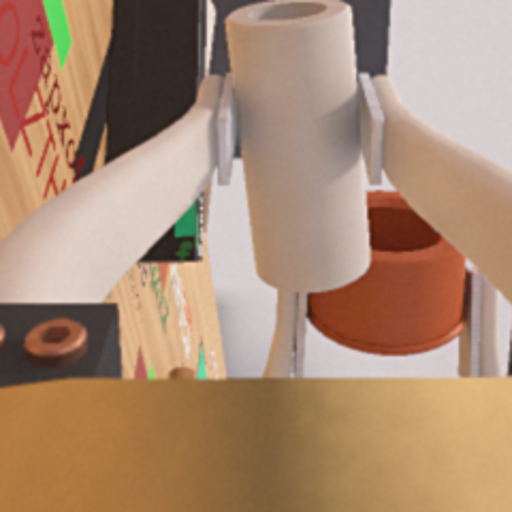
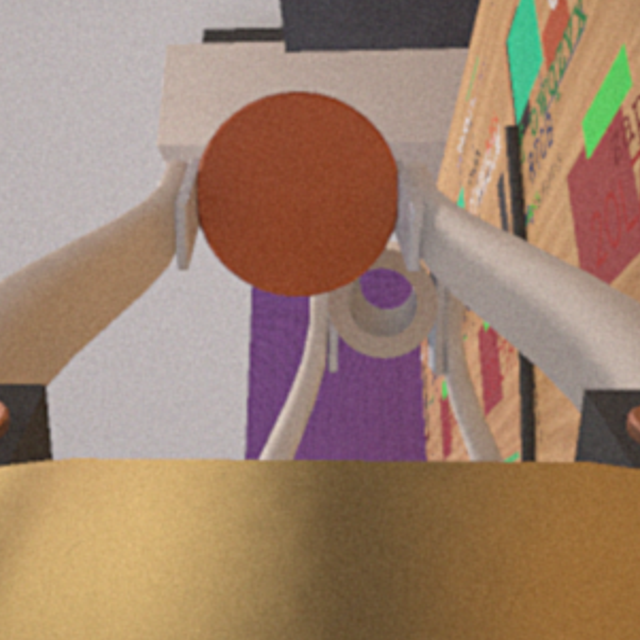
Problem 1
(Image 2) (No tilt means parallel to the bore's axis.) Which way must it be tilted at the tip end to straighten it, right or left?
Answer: right

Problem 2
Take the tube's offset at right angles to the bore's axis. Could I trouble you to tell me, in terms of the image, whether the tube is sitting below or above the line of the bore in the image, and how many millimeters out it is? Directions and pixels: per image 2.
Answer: Below, 26.4 mm

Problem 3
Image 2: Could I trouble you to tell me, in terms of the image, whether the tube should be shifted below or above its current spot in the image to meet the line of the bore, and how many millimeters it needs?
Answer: Above, 26.4 mm

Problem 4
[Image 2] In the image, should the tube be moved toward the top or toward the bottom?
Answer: Top

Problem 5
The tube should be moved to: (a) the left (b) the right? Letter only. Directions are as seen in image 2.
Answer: a
